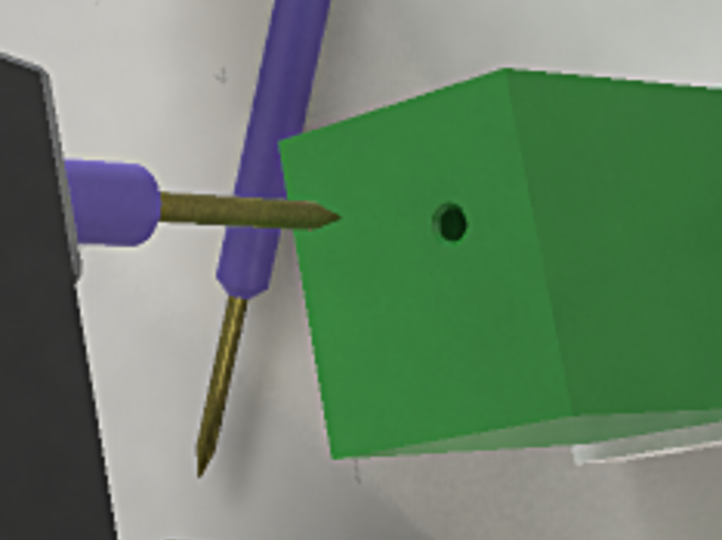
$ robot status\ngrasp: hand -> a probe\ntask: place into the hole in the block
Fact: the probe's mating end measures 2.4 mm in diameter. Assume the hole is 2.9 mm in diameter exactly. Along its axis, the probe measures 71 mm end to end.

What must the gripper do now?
It's lined up and straight, so slide it straight in.
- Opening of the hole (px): [449, 225]
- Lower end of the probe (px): [339, 217]
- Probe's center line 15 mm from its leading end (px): [215, 210]
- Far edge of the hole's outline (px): [435, 224]
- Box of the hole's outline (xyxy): [435, 207, 463, 242]
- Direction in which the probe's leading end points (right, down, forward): [0.79, 0.09, 0.61]
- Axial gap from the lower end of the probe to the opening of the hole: 14 mm
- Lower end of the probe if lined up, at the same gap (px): [343, 221]
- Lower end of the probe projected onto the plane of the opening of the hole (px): [445, 221]
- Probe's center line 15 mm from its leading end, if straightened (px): [212, 213]
